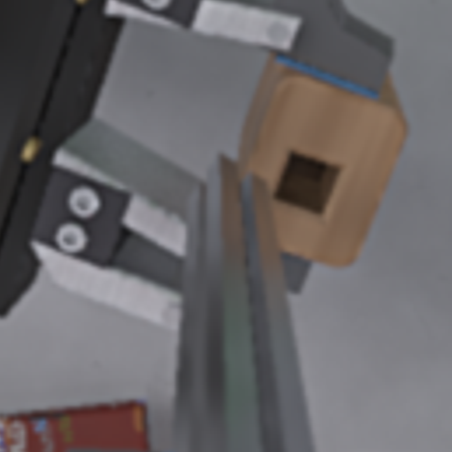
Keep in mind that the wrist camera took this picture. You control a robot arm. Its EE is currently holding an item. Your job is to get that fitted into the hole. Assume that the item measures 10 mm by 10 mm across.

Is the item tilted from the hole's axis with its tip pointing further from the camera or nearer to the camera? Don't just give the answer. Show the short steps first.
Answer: Tip at (227, 190)
50 mm back along its center line: (233, 302)
If it were straight, that would be at (206, 327)
The difference has a component of 25.6 px nearer to the camera
At about 7.16 px/mm, that's 25.6 / 7.16 = 3.6 mm
Its tail end leans asin(3.6 / 50) = 4° that way, so its tip points further from the camera
Answer: Further

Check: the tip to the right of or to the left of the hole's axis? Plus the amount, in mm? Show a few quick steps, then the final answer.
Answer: Tip at (227, 190), hole at (307, 185)
Gap along the axis ≈ 19.0 mm
Pushed straight in, it lands at (233, 154)
Its miss has a component of 75.3 px to the left
Scale that way ≈ 5.21 px/mm
Offset = 75.3 / 5.21 = 14.5 mm
Answer: Left, 14.5 mm

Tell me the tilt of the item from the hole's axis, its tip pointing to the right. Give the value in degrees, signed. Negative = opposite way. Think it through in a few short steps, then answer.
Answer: Tip at (227, 190)
50 mm back along its center line: (233, 302)
If it were straight, that would be at (206, 327)
The difference has a component of 26.1 px to the right
At about 7.72 px/mm, that's 26.1 / 7.72 = 3.4 mm
Its tail end leans asin(3.4 / 50) = 4° that way, so its tip points to the left
Answer: -4

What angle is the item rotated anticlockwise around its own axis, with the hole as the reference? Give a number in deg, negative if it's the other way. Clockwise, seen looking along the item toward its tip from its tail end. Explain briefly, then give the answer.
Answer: Across its tip, its midline runs from (203, 175) to (251, 204)
Matched to the hole, that would run from (200, 181) to (254, 199)
So it's rolled about 13° clockwise
Answer: -13

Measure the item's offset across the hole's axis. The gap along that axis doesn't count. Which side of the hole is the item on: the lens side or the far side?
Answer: the lens side

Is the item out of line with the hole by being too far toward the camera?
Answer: Yes
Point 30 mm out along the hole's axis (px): (309, 249)
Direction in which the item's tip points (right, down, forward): [-0.07, -0.12, 0.99]
